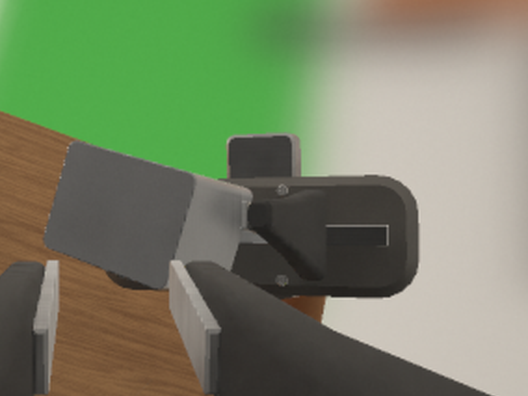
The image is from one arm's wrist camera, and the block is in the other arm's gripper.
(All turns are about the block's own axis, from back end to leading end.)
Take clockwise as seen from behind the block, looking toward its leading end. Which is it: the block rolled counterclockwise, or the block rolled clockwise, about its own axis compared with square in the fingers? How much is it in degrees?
counterclockwise, 17.0°
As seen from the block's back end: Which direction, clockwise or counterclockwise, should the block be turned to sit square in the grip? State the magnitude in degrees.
clockwise, 17.0°
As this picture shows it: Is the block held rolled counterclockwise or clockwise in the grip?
clockwise
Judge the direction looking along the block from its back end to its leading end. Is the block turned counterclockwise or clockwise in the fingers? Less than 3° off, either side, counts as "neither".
counterclockwise
